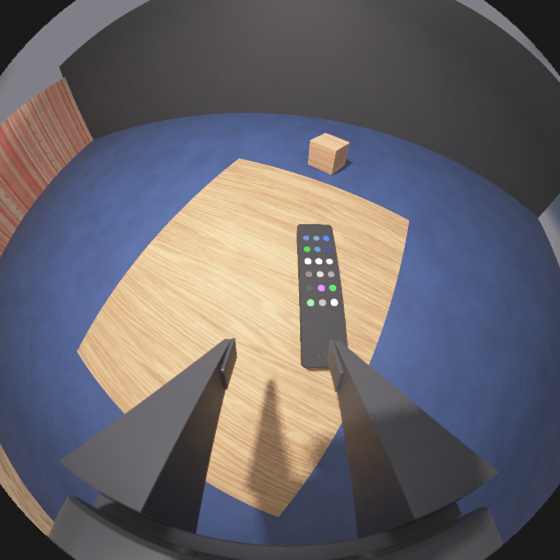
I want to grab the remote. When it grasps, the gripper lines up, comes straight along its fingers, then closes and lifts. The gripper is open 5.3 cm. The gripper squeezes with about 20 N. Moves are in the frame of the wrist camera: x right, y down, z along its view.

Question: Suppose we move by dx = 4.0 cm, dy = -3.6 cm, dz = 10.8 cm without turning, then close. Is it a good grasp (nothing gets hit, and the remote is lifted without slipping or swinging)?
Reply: Yes.

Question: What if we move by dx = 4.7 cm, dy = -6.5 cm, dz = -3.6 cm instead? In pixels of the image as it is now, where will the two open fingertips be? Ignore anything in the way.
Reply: [333, 215] and [436, 227]

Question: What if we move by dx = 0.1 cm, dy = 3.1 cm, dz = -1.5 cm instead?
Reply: [235, 405] and [331, 407]

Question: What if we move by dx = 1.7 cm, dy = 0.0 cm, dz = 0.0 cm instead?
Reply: [265, 348] and [355, 347]

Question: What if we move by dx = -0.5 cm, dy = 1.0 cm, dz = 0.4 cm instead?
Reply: [230, 360] and [317, 363]

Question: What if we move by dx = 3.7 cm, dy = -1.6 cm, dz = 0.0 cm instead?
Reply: [301, 321] and [387, 319]

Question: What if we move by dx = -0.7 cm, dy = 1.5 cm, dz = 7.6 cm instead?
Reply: [245, 338] and [302, 339]

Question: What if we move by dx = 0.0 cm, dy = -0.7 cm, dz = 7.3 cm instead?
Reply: [252, 315] and [310, 316]
